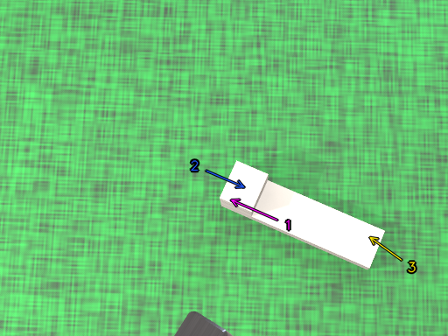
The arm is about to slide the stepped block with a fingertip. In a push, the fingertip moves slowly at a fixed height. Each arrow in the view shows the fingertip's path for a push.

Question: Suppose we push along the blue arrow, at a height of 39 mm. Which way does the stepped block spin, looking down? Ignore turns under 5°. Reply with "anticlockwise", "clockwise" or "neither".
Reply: neither
